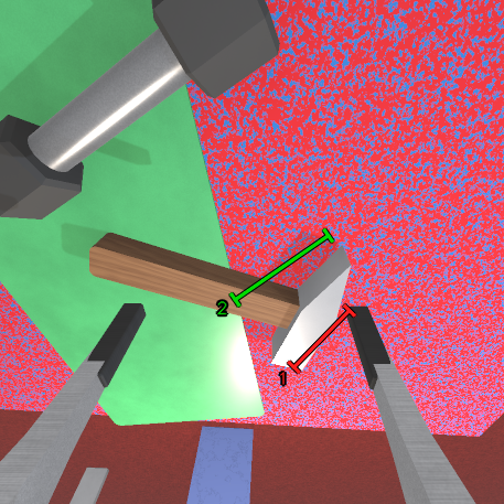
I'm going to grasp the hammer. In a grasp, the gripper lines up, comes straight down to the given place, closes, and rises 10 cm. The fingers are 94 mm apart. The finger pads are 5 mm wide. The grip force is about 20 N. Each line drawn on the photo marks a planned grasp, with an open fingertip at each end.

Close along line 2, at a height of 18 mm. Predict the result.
A finger hits the hammer on the way in.
